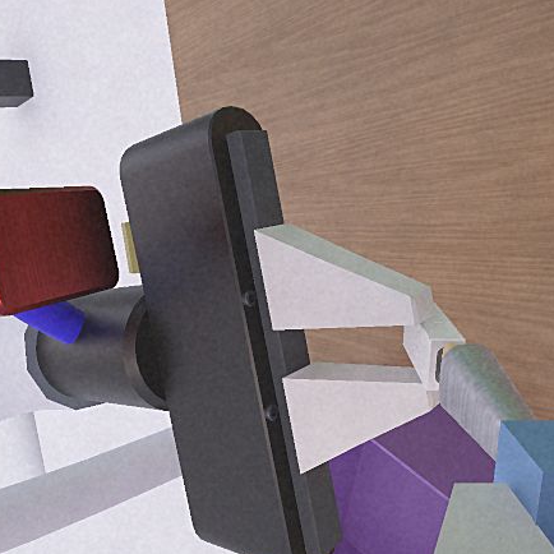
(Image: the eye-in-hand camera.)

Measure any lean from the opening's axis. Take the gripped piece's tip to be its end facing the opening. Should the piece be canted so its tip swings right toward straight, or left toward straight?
Right
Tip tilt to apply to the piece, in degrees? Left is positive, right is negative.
-3°
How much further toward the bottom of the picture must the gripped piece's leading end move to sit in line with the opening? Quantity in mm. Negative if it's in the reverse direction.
1.8
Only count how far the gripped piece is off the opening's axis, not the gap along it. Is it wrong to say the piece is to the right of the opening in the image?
No
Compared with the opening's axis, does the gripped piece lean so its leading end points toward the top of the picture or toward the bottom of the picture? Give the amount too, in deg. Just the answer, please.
0 degrees
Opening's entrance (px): x=445, y=365
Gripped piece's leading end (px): x=450, y=359
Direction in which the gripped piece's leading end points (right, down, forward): [0.00, -0.25, 0.97]
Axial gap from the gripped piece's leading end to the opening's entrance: 0.7 mm
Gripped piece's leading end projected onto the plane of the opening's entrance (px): x=450, y=358
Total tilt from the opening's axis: 3 degrees
